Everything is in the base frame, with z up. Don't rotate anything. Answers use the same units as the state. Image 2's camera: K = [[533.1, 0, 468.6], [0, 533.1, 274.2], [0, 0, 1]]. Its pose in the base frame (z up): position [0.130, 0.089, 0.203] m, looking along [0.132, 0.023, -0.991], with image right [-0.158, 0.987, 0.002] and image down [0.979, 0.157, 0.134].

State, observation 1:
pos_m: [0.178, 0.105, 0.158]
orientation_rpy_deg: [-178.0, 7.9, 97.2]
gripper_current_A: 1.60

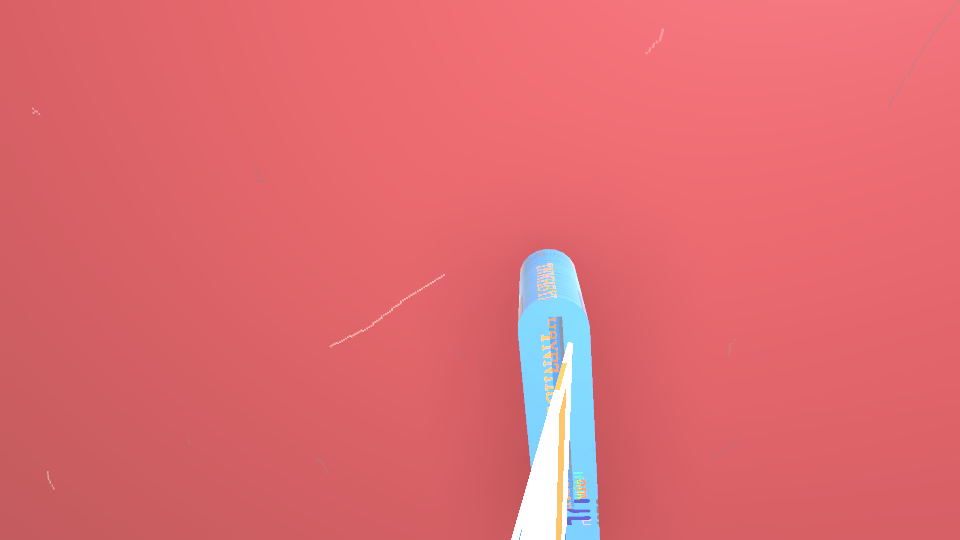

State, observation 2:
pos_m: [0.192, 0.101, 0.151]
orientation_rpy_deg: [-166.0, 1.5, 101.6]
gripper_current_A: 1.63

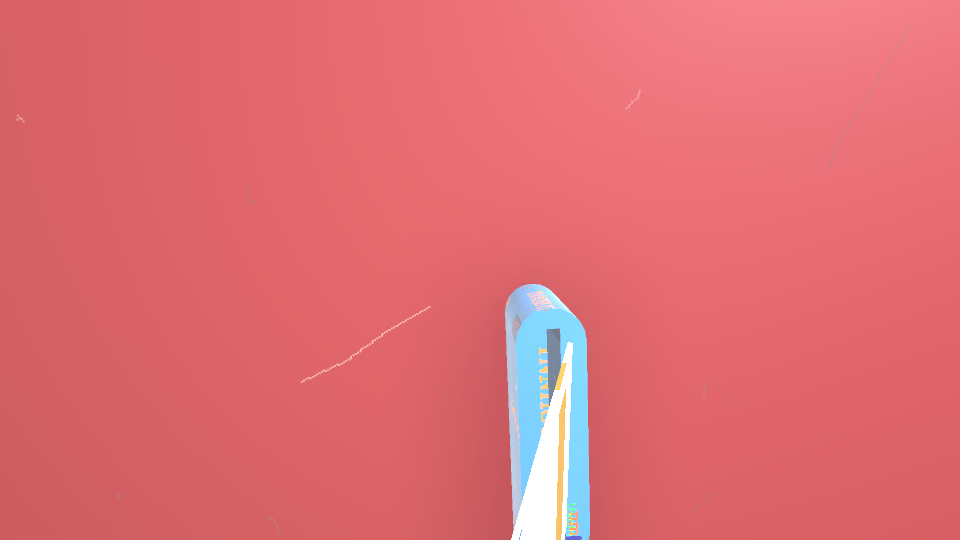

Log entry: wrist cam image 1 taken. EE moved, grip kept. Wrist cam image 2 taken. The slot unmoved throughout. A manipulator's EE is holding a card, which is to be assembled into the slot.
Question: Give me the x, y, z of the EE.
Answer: [0.192, 0.101, 0.151]

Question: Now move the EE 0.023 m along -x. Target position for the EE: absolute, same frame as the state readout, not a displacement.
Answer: [0.169, 0.101, 0.151]
